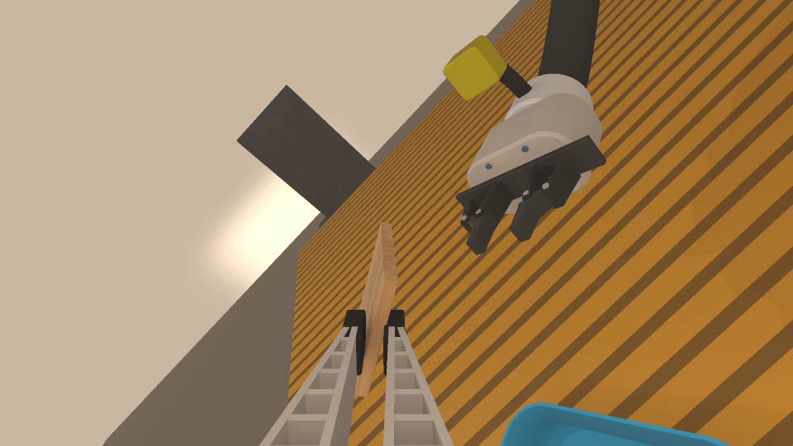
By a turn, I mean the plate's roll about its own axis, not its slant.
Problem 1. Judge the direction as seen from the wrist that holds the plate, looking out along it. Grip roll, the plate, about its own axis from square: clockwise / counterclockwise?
Clockwise
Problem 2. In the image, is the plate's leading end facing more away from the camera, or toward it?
Away
